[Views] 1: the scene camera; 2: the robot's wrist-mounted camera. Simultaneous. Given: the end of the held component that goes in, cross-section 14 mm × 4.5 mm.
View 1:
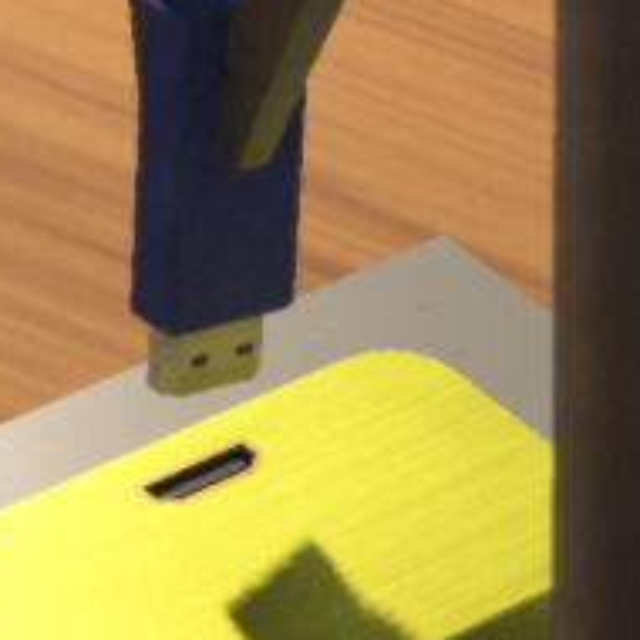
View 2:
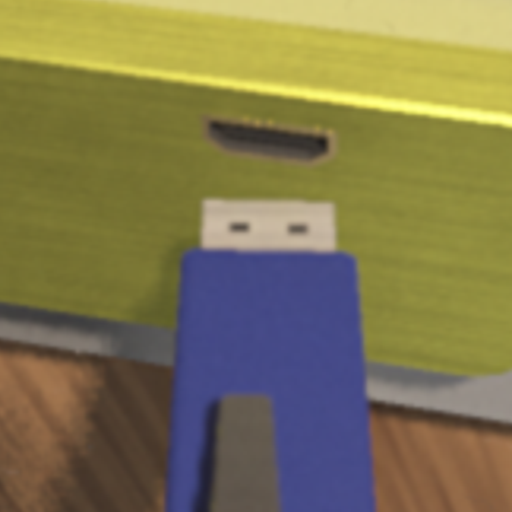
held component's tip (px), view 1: [208, 381]
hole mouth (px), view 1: [203, 475]
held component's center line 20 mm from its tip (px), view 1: [216, 222]
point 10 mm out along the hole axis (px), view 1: [201, 405]
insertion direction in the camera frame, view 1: [-0.06, 0.81, 0.59]
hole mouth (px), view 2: [268, 141]
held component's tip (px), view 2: [268, 215]
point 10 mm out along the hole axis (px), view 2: [253, 207]
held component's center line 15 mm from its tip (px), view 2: [268, 320]
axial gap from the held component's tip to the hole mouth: 11.8 mm
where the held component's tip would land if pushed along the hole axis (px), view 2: [284, 136]
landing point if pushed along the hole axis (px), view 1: [210, 463]
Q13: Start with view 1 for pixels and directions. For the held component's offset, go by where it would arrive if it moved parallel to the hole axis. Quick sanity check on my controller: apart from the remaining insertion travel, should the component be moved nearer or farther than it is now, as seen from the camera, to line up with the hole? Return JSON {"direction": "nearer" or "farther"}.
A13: {"direction": "nearer"}
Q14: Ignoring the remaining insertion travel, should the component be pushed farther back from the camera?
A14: No.
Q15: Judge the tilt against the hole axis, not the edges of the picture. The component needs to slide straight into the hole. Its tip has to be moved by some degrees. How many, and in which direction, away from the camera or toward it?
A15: 11 degrees, away from the camera.
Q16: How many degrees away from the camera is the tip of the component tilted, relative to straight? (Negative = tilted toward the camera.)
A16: -11°
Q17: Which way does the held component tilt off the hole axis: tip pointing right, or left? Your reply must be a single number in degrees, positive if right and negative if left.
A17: -4
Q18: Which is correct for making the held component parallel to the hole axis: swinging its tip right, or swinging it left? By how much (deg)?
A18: 4° right
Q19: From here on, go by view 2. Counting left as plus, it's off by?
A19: -1.7 mm
